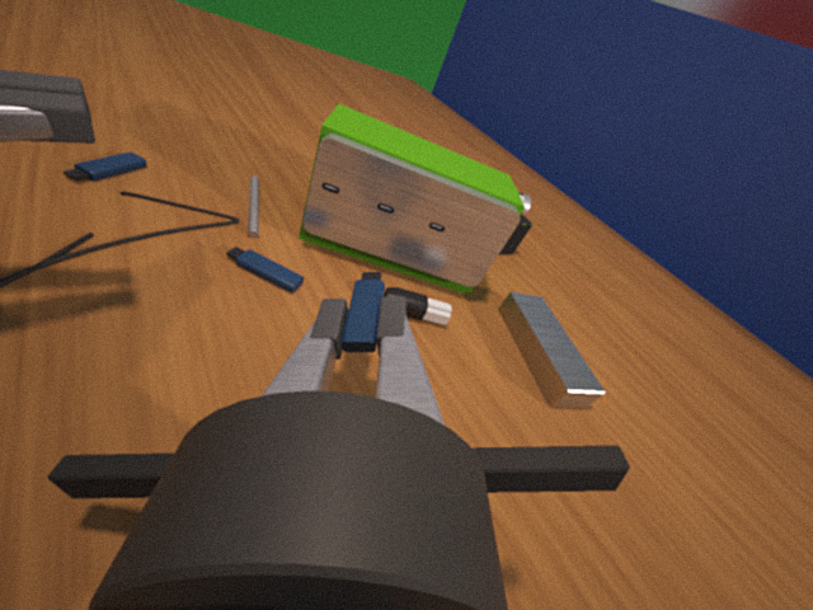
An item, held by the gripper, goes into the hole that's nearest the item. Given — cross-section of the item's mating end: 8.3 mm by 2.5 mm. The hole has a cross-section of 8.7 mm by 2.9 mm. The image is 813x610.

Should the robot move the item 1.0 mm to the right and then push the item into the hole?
No. Swing the item's back end 3 deg toward the viewer, pivoting on its leading end. Roll it 23 deg clockwise, as seen from its back end. Then make that move, and push it straight in.
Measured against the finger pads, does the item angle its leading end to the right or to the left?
right
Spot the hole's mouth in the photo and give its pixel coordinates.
[385, 208]
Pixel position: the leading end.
[372, 273]
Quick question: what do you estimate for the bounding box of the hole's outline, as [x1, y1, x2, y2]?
[378, 204, 393, 212]
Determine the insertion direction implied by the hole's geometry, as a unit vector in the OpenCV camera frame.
[0.03, -0.65, 0.76]
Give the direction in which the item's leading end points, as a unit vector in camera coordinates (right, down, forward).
[0.05, -0.69, 0.72]
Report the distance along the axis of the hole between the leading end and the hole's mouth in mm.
63.3 mm
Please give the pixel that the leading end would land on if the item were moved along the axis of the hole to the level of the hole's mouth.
[384, 207]
